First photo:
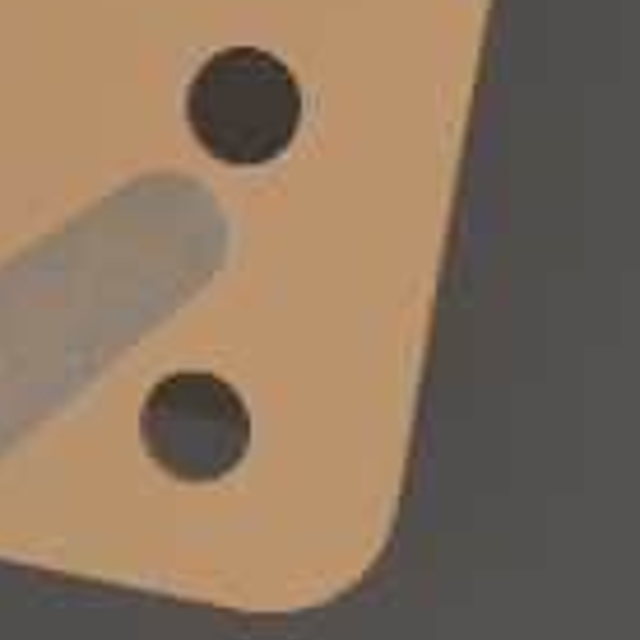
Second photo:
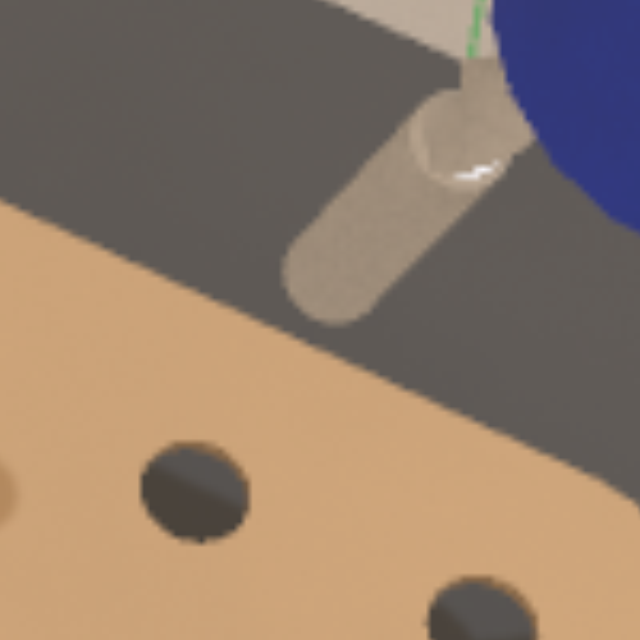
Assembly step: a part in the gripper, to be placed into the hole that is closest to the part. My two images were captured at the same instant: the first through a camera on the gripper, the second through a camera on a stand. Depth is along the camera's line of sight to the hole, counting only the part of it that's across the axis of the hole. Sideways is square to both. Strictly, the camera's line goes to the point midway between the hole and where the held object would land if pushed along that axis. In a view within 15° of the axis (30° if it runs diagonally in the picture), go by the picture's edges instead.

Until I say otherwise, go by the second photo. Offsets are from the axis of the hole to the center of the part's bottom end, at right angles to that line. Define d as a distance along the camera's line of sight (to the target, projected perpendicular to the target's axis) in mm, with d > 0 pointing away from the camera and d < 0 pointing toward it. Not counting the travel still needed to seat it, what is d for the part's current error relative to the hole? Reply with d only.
5.3
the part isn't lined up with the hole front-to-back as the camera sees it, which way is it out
back, away from the camera
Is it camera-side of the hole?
No.
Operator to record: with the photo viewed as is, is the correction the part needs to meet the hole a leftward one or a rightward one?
Leftward
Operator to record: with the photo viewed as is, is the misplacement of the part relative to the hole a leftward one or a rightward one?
Rightward
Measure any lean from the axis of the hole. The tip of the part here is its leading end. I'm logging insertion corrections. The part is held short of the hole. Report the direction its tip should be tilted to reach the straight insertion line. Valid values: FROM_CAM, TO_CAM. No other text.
TO_CAM
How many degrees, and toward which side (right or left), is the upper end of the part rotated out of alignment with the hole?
8° to the right
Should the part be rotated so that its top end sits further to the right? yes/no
no
